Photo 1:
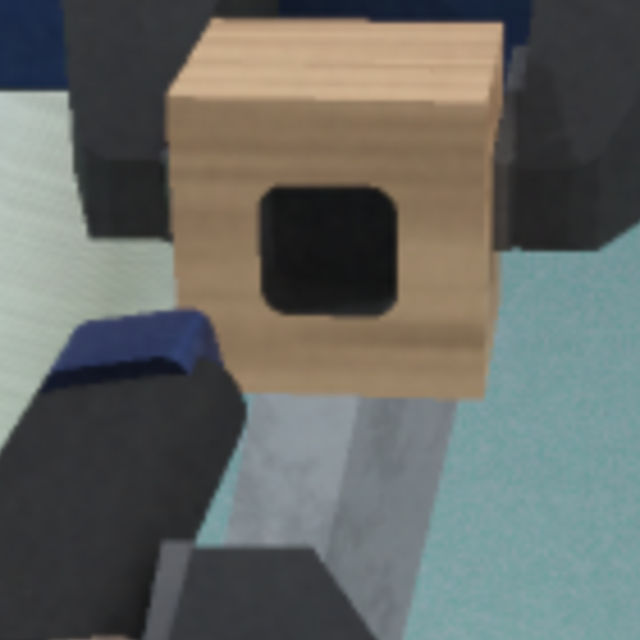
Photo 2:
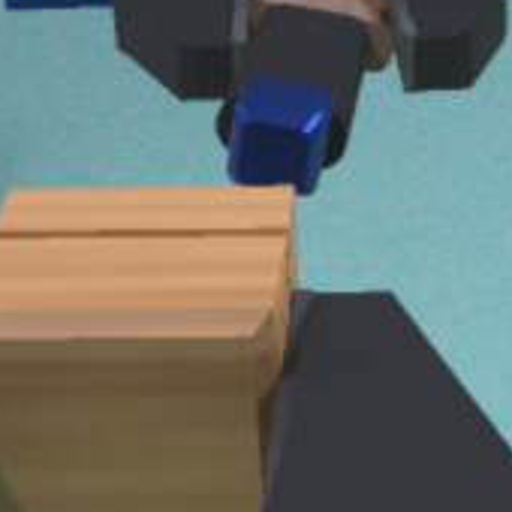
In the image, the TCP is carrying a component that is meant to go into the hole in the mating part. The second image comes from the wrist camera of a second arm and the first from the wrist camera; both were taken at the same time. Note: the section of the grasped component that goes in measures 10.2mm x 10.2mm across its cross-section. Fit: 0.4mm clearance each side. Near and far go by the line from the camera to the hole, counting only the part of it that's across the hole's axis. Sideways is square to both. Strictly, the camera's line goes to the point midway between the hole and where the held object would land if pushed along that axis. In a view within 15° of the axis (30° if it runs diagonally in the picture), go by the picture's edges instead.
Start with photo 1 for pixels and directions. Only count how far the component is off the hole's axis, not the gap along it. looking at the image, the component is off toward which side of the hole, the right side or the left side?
the left side
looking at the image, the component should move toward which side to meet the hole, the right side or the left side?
the right side
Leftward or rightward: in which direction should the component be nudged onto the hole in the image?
Rightward
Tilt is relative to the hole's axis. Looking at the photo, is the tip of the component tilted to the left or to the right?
To the right.
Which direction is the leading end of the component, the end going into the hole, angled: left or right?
right
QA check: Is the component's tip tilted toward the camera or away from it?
The tip is tilted 3° toward the camera.
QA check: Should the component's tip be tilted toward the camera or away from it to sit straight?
The tip should be tilted 3° away from the camera.
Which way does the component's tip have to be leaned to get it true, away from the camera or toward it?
Away
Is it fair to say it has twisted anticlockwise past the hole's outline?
Yes
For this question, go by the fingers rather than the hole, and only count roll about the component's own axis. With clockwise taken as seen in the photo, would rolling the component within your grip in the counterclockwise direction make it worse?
Yes
